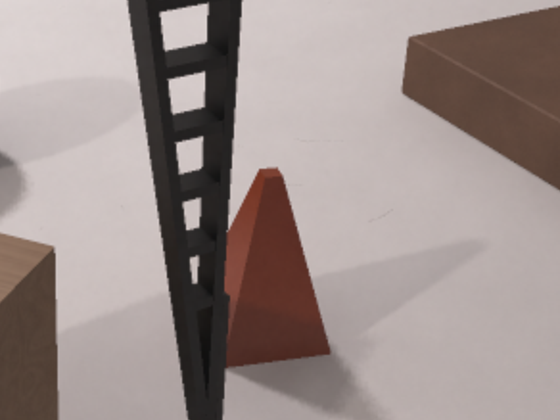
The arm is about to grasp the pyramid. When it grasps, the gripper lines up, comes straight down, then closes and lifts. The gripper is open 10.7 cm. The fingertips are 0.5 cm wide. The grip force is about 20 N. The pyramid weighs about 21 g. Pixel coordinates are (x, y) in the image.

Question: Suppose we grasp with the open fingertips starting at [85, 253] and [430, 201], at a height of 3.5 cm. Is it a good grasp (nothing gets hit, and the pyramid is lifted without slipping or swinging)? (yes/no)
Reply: yes
